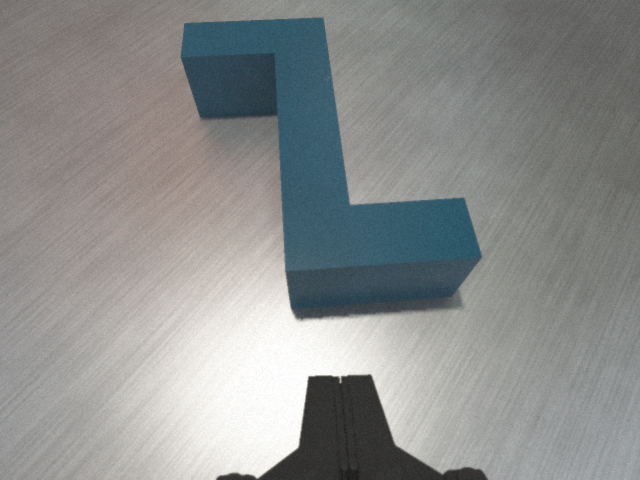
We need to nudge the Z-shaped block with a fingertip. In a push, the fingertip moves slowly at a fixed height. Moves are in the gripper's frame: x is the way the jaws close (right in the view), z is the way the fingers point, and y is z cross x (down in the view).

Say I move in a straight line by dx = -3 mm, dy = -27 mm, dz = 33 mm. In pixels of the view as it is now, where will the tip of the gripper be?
[322, 245]

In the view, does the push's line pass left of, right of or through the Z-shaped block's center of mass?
Through it

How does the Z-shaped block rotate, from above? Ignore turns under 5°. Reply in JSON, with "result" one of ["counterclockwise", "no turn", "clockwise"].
{"result": "no turn"}
